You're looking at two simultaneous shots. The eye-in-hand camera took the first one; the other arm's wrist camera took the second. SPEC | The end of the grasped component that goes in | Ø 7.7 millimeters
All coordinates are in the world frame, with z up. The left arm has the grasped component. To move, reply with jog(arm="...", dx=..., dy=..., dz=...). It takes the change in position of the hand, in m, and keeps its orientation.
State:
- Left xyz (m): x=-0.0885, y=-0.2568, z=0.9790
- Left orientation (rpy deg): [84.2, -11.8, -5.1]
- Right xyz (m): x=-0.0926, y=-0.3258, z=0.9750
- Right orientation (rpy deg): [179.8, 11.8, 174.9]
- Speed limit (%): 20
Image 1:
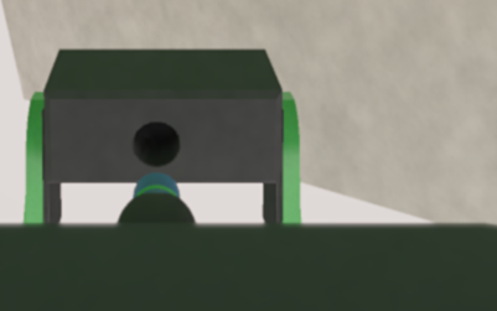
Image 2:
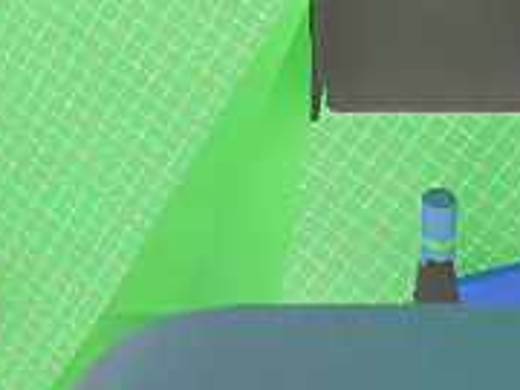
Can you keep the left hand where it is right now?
jog(arm="left", dx=0.0000, dy=0.0000, dz=0.0000)
